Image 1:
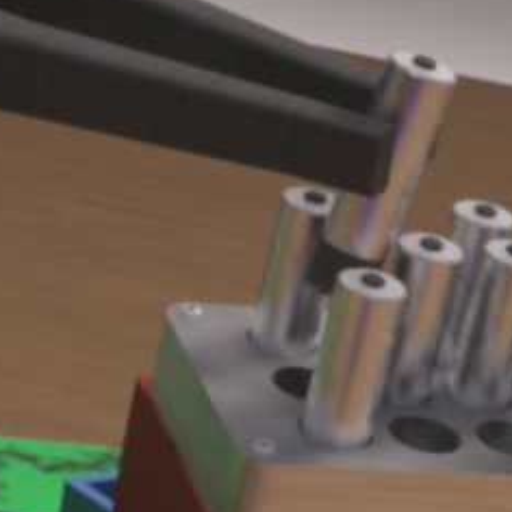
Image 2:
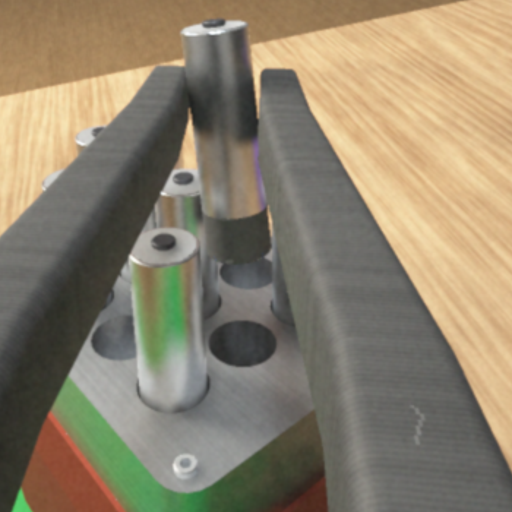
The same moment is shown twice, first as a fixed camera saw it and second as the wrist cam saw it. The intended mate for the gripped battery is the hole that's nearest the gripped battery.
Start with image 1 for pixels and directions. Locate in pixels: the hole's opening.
(308, 384)
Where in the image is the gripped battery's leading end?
(337, 287)
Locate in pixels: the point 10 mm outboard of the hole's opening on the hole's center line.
(318, 341)
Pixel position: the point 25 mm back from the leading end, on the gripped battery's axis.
(379, 178)
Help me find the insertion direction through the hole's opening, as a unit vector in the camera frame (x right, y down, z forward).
[-0.20, 0.88, 0.43]
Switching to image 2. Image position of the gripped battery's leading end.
(239, 249)
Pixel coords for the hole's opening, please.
(242, 342)
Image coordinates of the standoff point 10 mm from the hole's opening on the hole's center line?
(241, 304)
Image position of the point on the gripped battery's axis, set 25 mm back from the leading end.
(227, 141)
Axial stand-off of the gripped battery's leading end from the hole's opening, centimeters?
2.30 cm
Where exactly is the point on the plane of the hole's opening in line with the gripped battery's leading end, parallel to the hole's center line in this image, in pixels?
(242, 338)
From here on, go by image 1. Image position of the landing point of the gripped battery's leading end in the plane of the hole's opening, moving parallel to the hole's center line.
(313, 386)
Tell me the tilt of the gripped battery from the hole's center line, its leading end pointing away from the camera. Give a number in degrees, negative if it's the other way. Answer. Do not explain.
-2
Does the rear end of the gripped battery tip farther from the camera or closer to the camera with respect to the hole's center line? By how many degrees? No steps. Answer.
2° farther
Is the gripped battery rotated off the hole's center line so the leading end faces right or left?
Left
